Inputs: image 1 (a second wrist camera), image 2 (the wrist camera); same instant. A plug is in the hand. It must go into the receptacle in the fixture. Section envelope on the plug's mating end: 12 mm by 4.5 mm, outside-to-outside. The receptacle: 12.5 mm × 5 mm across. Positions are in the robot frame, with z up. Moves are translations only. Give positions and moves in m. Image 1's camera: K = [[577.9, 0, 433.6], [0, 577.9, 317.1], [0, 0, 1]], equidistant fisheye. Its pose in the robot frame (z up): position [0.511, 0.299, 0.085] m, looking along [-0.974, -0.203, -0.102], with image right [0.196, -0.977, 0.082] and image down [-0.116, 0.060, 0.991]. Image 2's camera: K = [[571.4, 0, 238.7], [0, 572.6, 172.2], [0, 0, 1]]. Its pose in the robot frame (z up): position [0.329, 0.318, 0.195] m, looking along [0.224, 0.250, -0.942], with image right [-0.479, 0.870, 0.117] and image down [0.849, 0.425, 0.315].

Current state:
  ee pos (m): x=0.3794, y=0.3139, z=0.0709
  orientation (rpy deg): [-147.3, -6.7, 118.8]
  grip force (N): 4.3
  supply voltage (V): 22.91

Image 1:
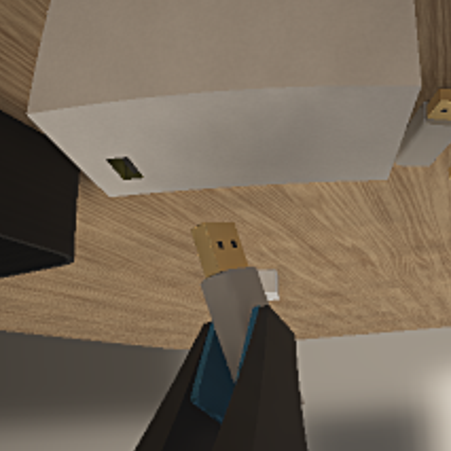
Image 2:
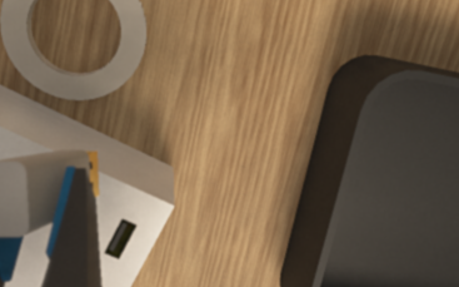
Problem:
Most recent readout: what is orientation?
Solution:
[-147.3, -6.7, 118.8]
